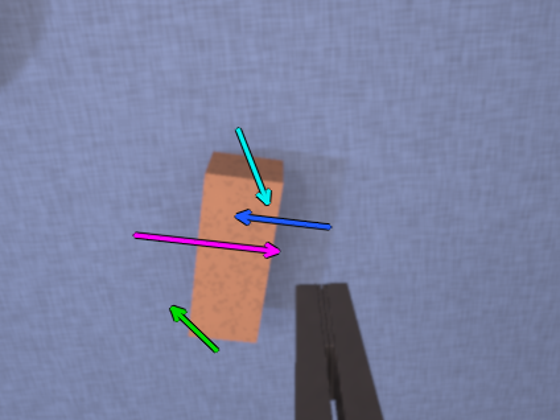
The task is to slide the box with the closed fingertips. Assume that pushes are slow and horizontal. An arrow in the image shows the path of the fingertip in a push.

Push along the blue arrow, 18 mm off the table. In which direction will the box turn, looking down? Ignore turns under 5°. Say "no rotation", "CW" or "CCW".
CCW
